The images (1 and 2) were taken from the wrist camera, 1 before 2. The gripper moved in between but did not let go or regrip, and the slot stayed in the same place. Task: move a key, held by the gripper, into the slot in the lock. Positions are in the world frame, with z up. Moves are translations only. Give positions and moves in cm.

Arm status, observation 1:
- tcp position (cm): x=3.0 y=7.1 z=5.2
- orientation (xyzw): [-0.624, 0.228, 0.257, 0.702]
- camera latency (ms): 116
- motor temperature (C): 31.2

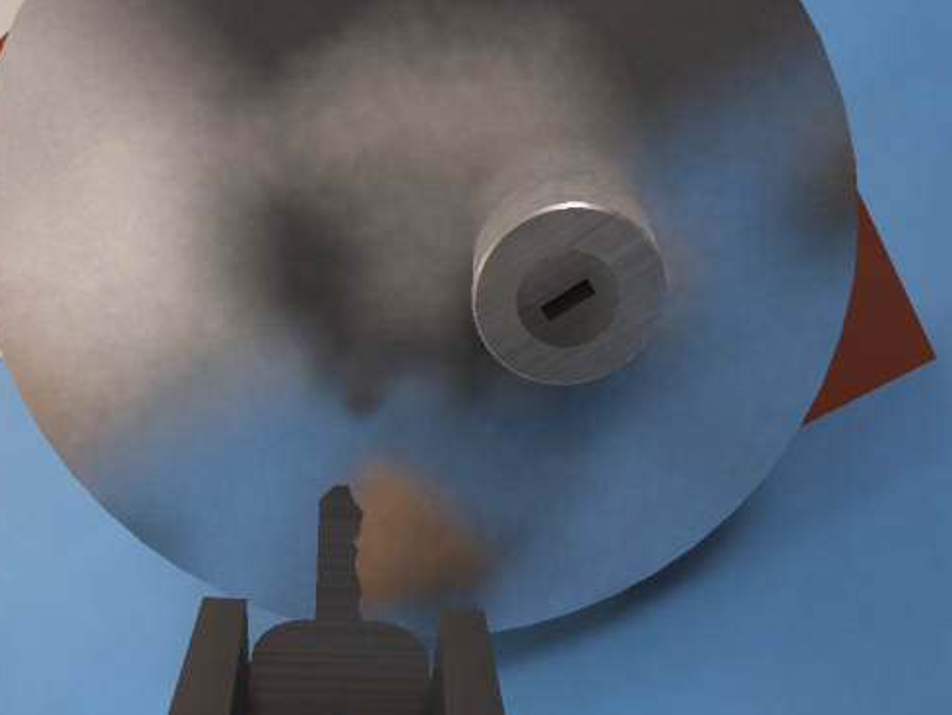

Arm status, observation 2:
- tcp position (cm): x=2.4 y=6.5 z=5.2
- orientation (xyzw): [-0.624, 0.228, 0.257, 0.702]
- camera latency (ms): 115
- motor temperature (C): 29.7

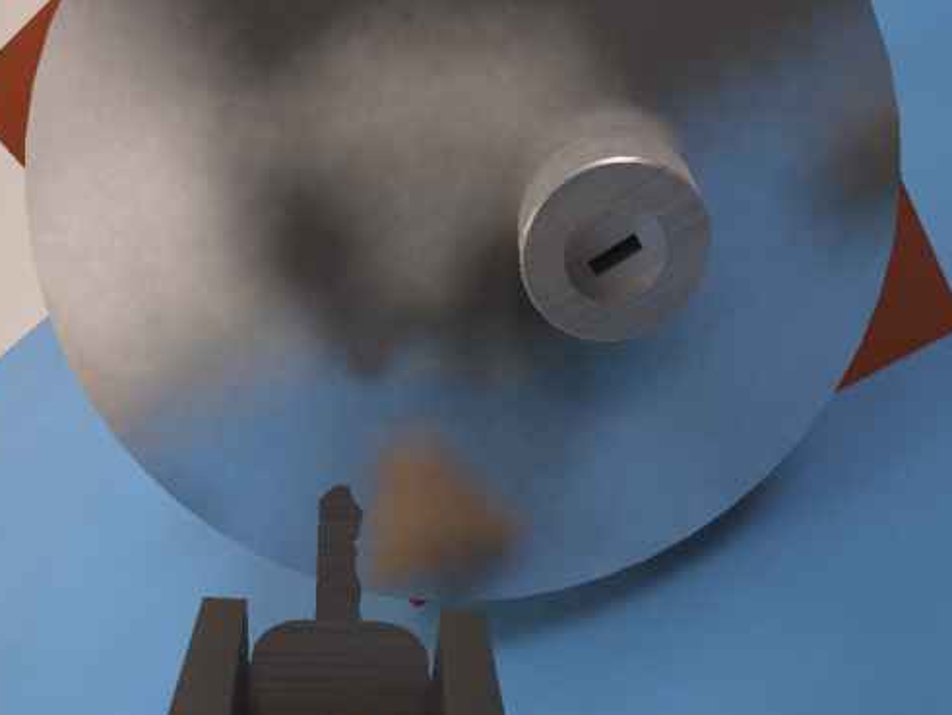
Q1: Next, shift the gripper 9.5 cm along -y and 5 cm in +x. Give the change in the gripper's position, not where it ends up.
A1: x=5.0 y=-9.5 z=0.0
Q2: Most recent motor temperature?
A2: 29.7 C
